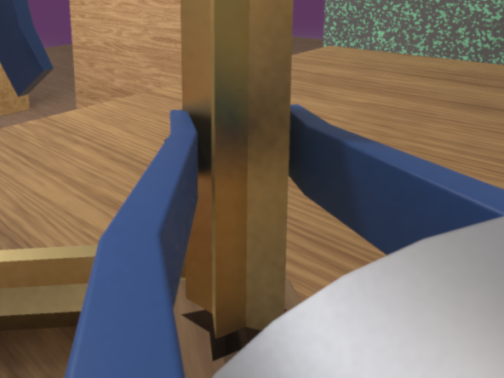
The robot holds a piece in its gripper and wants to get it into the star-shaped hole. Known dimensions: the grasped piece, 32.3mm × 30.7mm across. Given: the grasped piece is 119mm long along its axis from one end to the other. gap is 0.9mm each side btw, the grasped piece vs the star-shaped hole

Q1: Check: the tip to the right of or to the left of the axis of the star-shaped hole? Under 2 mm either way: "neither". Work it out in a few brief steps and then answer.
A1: Tip at (238, 306), star-shaped hole at (237, 323)
Gap along the axis ≈ 7.0 mm
Pushed straight in, it lands at (238, 325)
Its miss has a component of 0.7 px to the right
Scale that way ≈ 3.21 px/mm
Offset = 0.7 / 3.21 = 0.2 mm
Answer: neither
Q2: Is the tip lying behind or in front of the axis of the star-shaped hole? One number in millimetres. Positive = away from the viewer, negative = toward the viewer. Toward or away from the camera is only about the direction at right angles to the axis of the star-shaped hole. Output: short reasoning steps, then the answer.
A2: Tip at (238, 306), star-shaped hole at (237, 323)
Gap along the axis ≈ 7.0 mm
Pushed straight in, it lands at (238, 325)
Its miss has a component of 1.4 px toward the viewer
Scale that way ≈ 2.14 px/mm
Offset = 1.4 / 2.14 = 0.7 mm
Answer: -0.7
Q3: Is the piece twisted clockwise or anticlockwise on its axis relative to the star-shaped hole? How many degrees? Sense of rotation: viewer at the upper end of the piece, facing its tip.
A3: 0 degrees
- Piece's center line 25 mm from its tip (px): (239, 235)
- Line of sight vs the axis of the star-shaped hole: 52 degrees
